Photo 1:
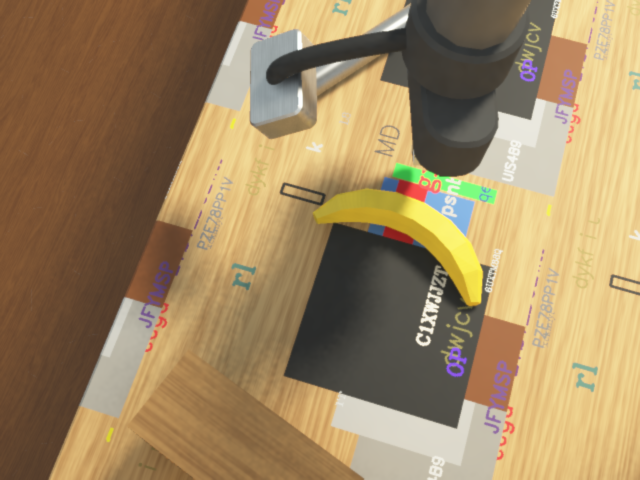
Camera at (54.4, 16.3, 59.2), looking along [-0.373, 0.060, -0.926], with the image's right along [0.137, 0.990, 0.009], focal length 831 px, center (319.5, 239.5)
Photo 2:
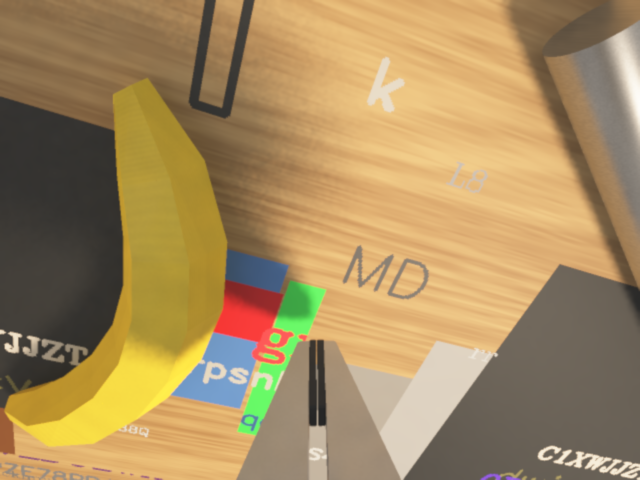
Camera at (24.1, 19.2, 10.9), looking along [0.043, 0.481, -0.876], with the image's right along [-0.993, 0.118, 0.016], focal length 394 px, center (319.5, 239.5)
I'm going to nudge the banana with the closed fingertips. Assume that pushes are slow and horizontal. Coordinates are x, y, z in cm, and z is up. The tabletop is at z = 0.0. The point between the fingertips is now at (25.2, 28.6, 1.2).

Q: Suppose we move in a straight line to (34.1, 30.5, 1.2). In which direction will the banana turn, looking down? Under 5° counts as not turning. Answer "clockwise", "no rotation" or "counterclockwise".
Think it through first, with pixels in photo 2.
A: The push goes from (316, 348) to (82, 410).
In photo 2, it goes mostly left.
The center of mass is at (134, 330).
The push's line passes below the center of mass.
Pushing left, below the center of mass, turns it clockwise.
Answer: clockwise
